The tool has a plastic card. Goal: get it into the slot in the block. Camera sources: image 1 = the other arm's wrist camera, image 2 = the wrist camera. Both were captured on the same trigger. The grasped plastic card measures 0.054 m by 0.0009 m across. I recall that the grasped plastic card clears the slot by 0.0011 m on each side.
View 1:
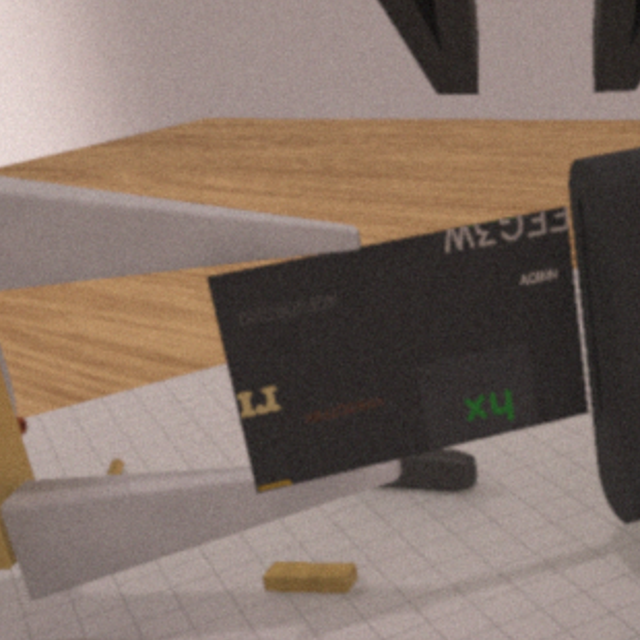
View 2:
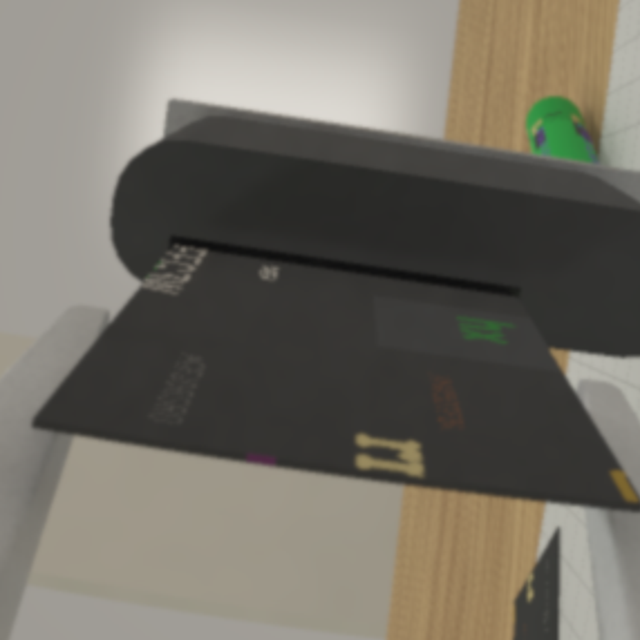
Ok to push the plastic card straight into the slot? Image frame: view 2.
Yes. It's lined up and straight, so slide it straight in.
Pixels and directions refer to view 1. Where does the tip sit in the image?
x=578, y=313
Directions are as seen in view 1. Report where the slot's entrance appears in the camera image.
x=591, y=309
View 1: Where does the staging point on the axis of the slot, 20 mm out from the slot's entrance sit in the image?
x=515, y=326
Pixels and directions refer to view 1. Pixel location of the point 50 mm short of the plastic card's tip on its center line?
x=383, y=355
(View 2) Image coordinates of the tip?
x=345, y=274
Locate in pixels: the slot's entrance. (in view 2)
x=344, y=271
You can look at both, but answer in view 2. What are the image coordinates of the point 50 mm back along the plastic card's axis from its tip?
x=343, y=361
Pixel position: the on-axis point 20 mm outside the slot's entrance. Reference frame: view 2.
x=344, y=298
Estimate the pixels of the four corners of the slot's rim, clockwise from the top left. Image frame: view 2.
x=169, y=234, x=521, y=287, x=518, y=306, x=167, y=253
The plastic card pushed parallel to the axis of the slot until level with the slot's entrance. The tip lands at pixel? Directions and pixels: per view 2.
x=345, y=270
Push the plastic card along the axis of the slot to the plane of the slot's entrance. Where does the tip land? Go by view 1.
x=591, y=310
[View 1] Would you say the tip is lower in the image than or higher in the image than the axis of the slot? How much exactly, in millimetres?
Lower, 0.1 mm
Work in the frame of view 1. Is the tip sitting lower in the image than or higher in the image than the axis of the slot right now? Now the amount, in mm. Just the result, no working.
Lower, 0.1 mm
